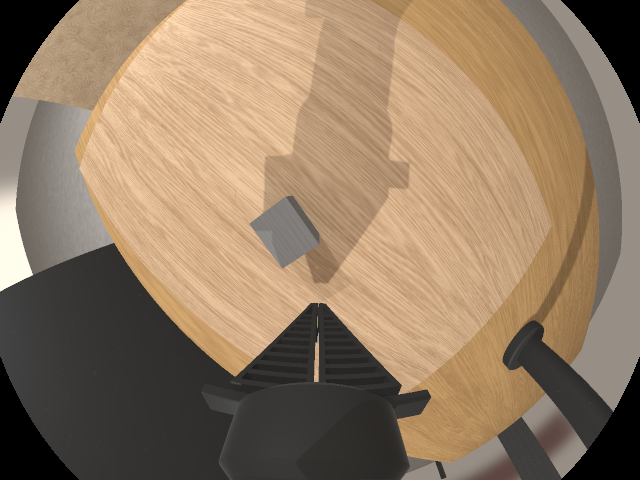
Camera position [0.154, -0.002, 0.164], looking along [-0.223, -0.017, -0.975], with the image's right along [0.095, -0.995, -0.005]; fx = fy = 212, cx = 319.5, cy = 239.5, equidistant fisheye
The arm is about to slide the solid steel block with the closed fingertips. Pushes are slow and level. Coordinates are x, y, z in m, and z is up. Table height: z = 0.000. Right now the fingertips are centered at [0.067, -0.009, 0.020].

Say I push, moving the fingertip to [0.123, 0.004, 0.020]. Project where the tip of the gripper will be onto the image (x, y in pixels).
[308, 236]

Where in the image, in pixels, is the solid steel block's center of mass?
[287, 229]

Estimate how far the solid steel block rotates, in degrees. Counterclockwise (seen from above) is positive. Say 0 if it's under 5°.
17

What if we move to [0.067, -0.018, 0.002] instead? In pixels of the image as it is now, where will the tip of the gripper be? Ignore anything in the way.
[329, 296]
